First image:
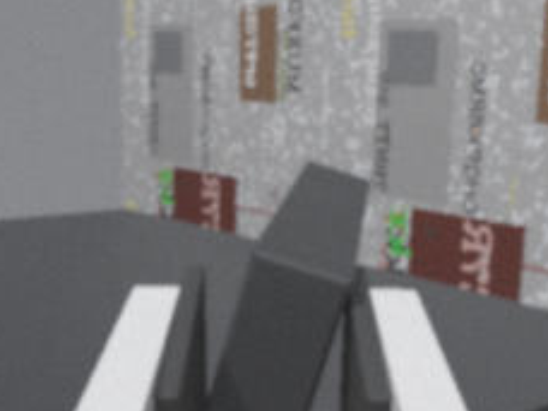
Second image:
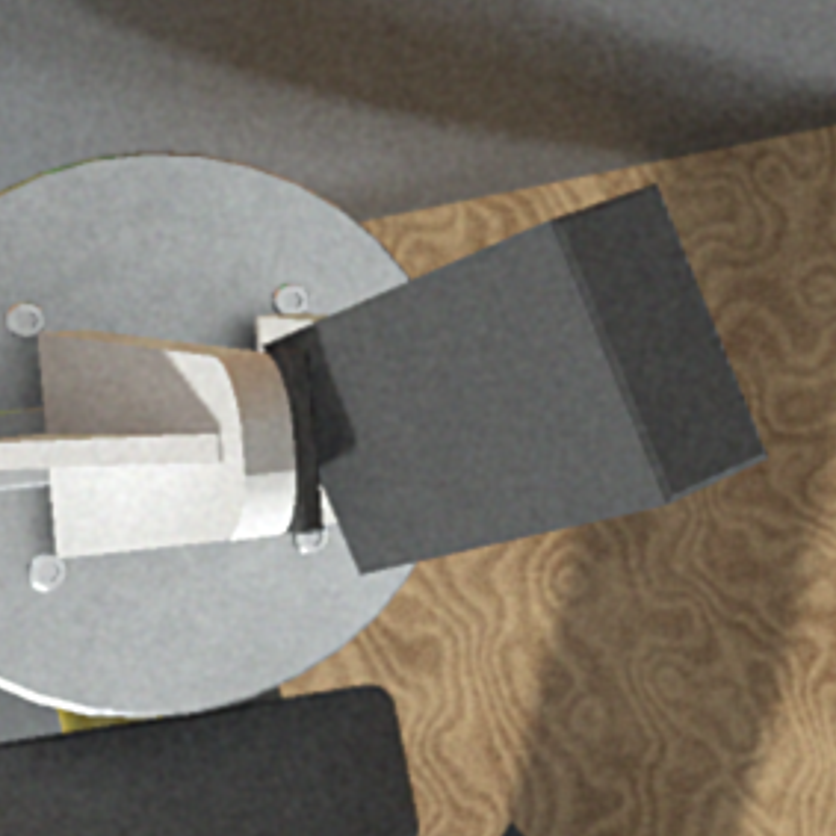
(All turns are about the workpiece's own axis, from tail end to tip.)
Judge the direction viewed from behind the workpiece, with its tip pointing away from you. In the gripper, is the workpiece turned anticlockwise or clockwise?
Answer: Clockwise
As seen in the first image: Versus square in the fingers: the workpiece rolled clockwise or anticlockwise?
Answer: Clockwise
